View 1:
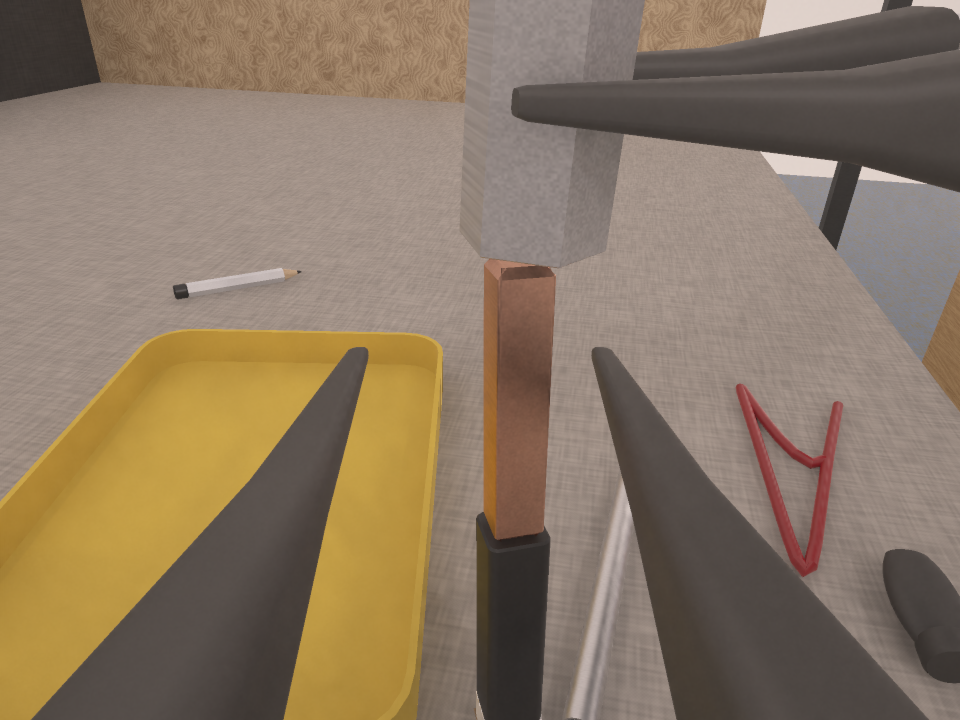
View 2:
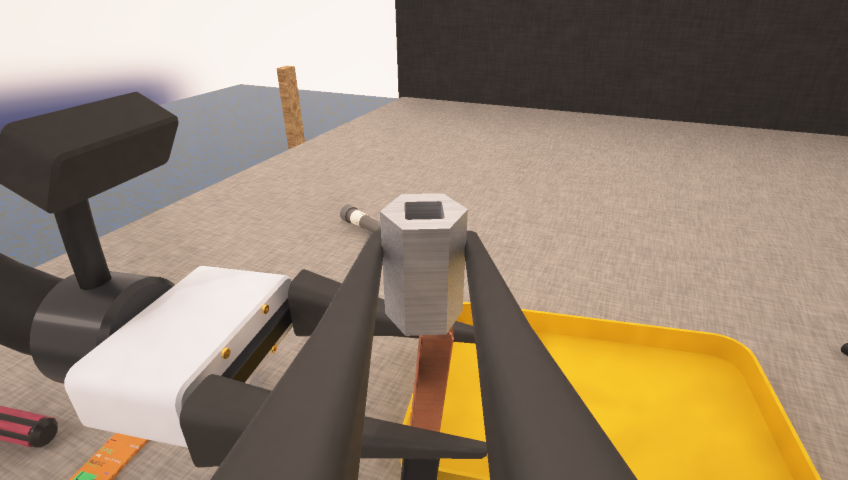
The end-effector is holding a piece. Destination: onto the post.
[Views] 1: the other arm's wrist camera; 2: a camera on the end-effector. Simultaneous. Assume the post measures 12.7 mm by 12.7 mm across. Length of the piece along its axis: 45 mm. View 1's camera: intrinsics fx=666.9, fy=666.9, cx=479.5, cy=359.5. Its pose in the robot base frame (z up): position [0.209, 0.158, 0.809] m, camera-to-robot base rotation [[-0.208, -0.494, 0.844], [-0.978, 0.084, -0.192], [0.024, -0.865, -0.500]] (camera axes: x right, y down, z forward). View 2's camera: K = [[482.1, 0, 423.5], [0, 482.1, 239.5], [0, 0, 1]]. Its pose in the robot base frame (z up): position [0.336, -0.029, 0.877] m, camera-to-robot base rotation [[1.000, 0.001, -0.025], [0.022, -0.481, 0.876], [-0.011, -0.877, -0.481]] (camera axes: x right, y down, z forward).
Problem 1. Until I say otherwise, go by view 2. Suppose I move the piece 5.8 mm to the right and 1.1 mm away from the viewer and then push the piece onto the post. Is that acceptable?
No. Swing the piece's rear end 5° to the right and 3° away from the viewer, pivoting on its leading end. Turn it 2° clockwise, as seen from its rear end. Then make that move, and slide it straight on.
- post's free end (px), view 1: (519, 260)
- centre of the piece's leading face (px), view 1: (531, 242)
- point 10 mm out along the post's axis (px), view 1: (520, 213)
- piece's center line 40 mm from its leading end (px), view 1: (553, 18)
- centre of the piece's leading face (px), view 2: (424, 312)
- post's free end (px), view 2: (437, 324)
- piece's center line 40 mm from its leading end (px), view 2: (424, 221)
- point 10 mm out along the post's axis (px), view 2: (440, 303)
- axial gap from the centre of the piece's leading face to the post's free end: 5.4 mm
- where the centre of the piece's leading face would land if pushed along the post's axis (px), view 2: (422, 324)
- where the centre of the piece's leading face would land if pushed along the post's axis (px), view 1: (530, 268)
